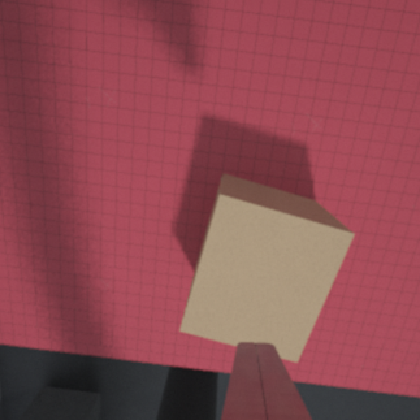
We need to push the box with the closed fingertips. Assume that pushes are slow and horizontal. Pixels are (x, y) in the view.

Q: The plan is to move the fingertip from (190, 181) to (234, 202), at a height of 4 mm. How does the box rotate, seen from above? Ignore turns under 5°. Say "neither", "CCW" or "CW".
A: CW
